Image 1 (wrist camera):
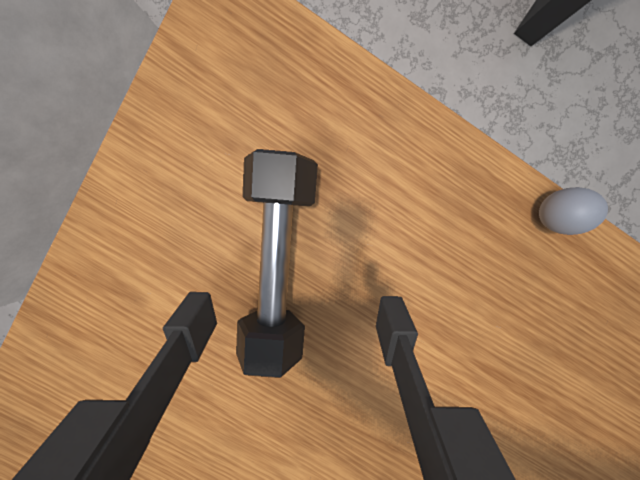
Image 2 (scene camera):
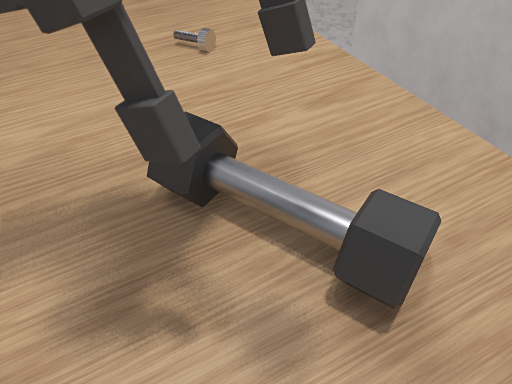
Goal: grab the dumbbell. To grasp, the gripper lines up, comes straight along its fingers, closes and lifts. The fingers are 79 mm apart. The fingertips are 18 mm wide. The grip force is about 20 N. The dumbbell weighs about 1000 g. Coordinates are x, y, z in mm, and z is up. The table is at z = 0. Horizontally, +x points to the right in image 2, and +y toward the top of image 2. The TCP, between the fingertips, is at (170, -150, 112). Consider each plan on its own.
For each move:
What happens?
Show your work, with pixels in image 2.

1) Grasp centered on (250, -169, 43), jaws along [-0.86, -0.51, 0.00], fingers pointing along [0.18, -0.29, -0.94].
Open fingertips: (349, 266) and (464, 199)
Their height above the table: 43 mm
Way in: clear.
The fingers overlap it by 12 mm from their tips.
They meet a corner or a slope.
That's too steep for friction to hold.
Answer: It slips out of the fingers as they lift.

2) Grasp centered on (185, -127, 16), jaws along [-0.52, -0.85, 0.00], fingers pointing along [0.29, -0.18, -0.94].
Open fingertips: (243, 252) and (305, 170)
Their height above the table: 16 mm
Way in: clear.
The fingers overlap it by 26 mm from their tips.
Width at the pads: 25 mm
Once gripped, the pads press on it head-on.
Weight: about 1000 g
Center of mass: (278, 199)
The pads can hold that.
Answer: It's held firmly, and lifts cleanly.

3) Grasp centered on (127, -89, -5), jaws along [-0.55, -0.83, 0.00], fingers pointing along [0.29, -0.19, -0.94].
Open fingertips: (160, 225) and (228, 160)
Their height above the table: -5 mm
Way in: a finger hits the table at (144, 214).
Answer: A finger hits the table on the way in.

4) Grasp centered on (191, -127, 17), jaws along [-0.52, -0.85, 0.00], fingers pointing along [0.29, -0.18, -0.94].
Open fingertips: (252, 251) and (313, 169)
Their height above the table: 17 mm
Way in: clear.
The fingers overlap it by 24 mm from their tips.
Width at the pads: 24 mm
Once gripped, the pads press on it head-on.
Weight: about 1000 g
Center of mass: (278, 199)
The pads can hold that.
Answer: It's held firmly, and lifts cleanly.

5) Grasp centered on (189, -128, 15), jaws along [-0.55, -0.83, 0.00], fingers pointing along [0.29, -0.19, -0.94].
Open fingertips: (247, 253) and (312, 172)
Their height above the table: 15 mm
Way in: clear.
The fingers overlap it by 27 mm from their tips.
Width at the pads: 24 mm
Once gripped, the pads press on it head-on.
Weight: about 1000 g
Center of mass: (278, 199)
The pads can hold that.
Answer: It's held firmly, and lifts cleanly.
